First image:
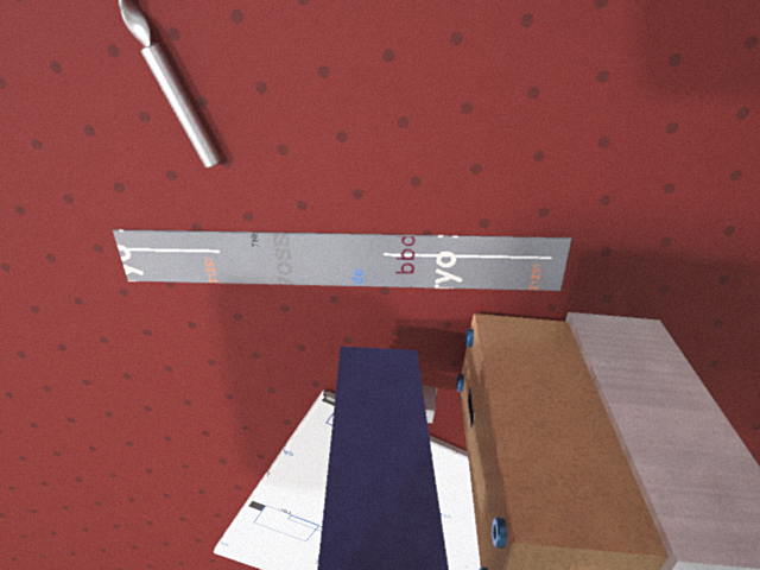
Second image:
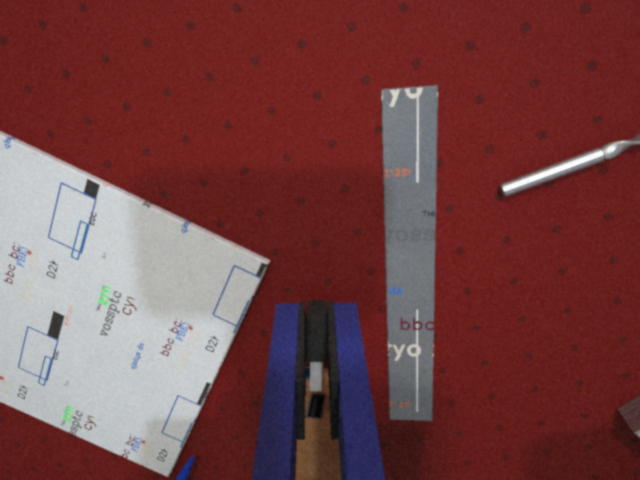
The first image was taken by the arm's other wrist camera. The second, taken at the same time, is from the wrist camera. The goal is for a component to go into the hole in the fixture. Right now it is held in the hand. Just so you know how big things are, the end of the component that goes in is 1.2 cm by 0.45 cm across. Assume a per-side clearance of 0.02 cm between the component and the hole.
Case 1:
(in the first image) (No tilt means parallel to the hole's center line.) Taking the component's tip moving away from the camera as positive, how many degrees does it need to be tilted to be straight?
5.2°
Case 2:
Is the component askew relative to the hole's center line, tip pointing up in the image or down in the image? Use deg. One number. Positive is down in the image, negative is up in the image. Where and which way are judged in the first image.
+5.3
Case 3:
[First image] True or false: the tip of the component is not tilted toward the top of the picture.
True
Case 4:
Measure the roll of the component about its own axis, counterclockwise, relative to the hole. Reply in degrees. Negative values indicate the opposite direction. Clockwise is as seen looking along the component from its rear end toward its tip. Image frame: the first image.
+7.9
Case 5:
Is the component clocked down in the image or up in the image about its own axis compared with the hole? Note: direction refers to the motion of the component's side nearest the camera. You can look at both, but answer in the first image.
up
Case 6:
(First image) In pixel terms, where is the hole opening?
[470, 407]
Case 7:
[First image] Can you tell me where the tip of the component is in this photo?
[435, 405]
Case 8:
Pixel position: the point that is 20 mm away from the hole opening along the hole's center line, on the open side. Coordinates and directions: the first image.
[404, 401]
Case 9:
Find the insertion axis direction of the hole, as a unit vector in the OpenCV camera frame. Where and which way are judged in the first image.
[1.00, 0.09, -0.01]
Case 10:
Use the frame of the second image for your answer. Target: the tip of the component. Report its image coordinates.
[315, 382]
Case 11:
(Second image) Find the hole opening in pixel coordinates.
[316, 405]
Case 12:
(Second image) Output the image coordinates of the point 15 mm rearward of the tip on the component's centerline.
[316, 344]
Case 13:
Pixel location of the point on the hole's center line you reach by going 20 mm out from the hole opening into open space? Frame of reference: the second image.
[316, 360]
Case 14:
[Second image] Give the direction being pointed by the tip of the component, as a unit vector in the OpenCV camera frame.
[-0.02, 0.97, 0.24]
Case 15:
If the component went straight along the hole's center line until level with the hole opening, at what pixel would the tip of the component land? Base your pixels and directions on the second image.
[315, 405]
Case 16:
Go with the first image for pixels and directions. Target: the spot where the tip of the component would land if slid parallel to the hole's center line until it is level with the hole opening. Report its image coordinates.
[470, 408]
